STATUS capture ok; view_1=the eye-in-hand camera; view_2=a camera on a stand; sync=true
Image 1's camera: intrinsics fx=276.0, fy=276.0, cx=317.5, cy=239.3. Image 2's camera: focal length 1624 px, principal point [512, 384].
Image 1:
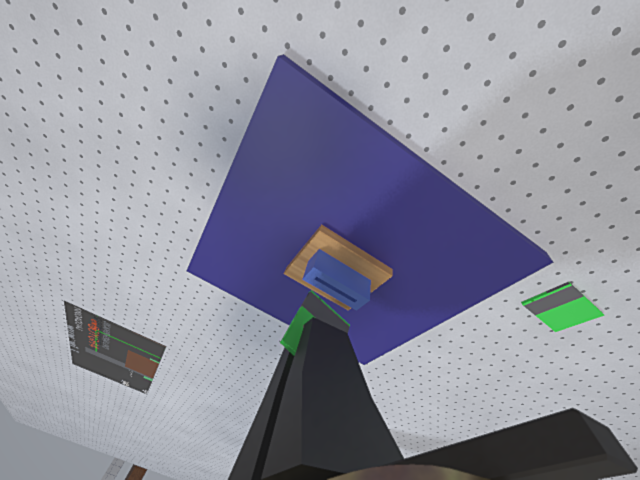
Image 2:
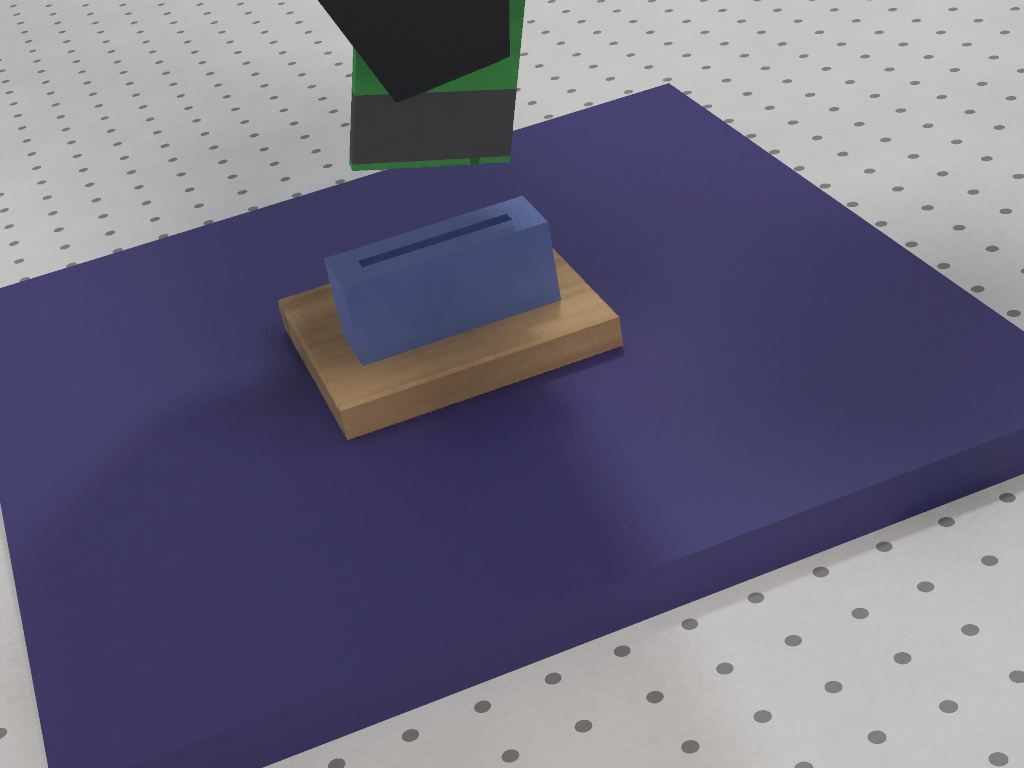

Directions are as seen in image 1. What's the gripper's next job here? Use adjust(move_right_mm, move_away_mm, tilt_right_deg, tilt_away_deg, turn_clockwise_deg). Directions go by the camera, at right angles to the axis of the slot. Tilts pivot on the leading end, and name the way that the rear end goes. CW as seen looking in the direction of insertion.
adjust(1.4, 0.7, 8, 12, -5)
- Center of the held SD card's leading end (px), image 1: [329, 308]
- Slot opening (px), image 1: [336, 289]
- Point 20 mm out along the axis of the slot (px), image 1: [329, 324]
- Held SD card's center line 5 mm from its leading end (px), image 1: [326, 315]
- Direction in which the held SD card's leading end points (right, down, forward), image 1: [0.29, -0.40, 0.87]
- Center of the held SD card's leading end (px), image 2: [430, 164]
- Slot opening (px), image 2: [435, 240]
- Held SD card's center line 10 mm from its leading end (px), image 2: [434, 102]
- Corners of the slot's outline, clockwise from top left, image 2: [358, 261], [506, 213], [512, 219], [362, 267]
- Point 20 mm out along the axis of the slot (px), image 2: [410, 119]
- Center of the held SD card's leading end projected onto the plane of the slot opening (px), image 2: [445, 237]
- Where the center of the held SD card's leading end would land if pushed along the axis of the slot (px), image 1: [333, 288]
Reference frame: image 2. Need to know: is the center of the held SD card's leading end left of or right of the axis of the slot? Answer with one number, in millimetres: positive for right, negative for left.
2
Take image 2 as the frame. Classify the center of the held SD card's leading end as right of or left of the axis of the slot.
Right
